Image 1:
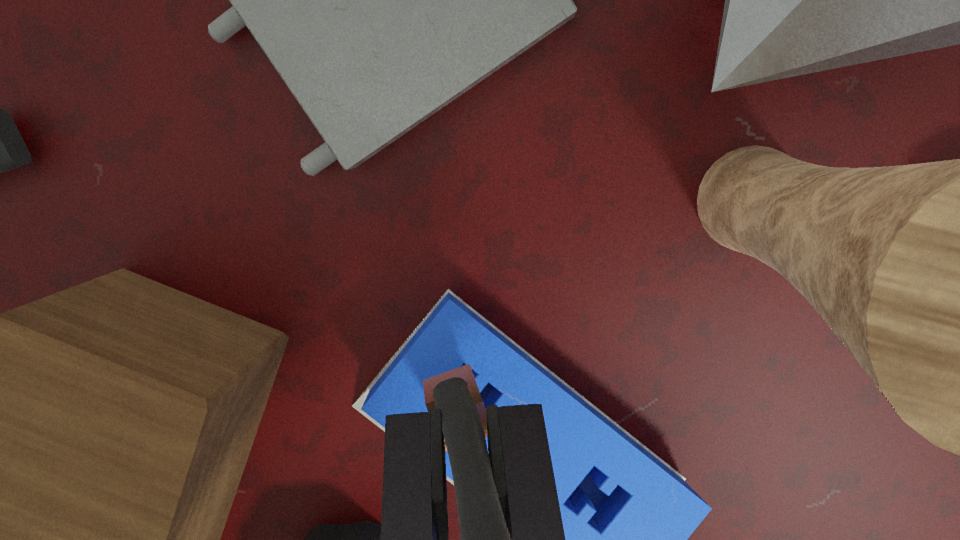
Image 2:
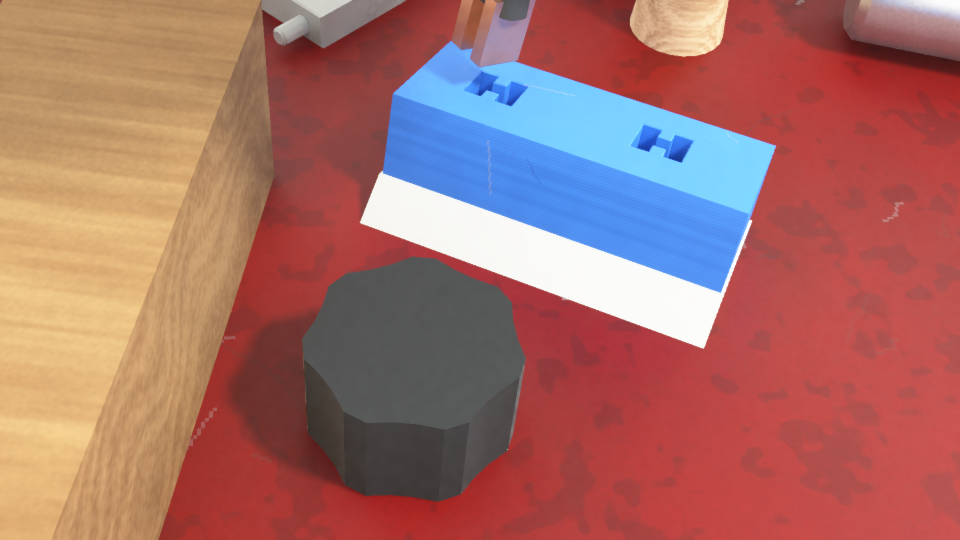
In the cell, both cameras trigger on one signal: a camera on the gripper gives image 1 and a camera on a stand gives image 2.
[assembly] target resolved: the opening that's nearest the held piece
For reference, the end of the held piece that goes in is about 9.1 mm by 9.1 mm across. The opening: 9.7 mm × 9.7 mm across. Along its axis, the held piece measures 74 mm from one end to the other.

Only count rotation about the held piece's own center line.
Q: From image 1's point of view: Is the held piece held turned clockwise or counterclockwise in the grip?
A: Counterclockwise

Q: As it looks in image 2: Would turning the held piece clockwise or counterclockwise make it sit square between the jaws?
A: Clockwise

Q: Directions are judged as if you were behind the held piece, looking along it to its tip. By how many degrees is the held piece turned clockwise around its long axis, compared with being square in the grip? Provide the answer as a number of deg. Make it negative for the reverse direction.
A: -15
